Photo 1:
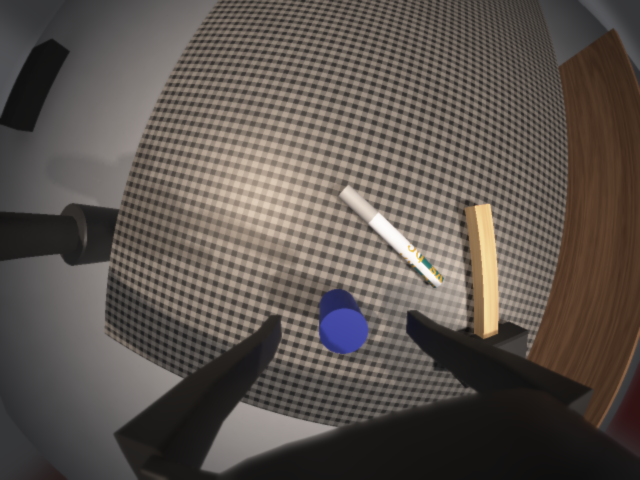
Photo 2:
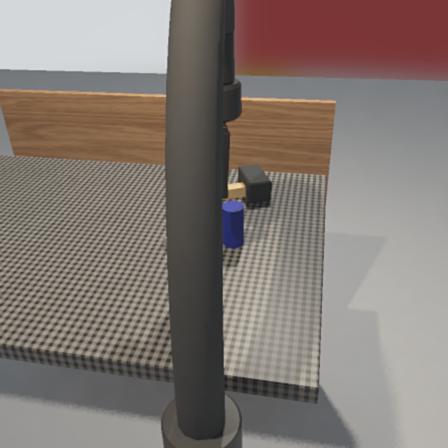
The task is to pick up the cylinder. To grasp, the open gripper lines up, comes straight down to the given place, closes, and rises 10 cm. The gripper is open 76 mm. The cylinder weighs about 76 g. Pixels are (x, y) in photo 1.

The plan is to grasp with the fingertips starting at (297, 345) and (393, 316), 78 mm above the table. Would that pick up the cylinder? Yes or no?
No
